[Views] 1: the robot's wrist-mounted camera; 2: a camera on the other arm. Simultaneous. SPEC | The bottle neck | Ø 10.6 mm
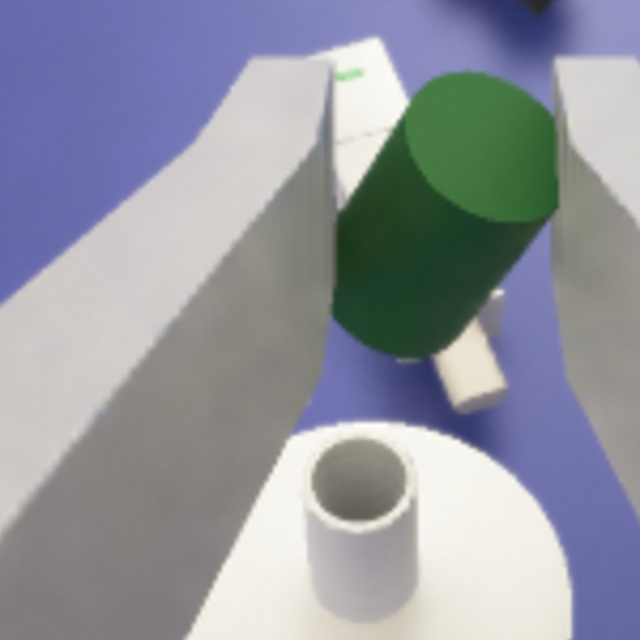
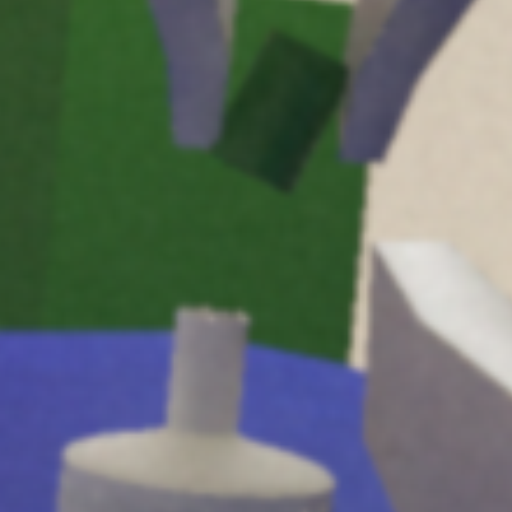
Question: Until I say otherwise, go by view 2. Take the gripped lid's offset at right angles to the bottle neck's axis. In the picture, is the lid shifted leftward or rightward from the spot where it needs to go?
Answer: It's shifted rightward.

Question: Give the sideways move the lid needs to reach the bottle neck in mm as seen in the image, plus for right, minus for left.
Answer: -3.2 mm

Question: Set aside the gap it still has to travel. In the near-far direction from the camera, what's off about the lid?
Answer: It's too far from the camera.

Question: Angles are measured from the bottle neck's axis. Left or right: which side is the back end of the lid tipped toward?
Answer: Right

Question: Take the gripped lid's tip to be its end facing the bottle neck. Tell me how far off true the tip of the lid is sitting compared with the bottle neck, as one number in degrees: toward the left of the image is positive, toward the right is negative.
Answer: 22.1°

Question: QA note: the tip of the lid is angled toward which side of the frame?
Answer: Left
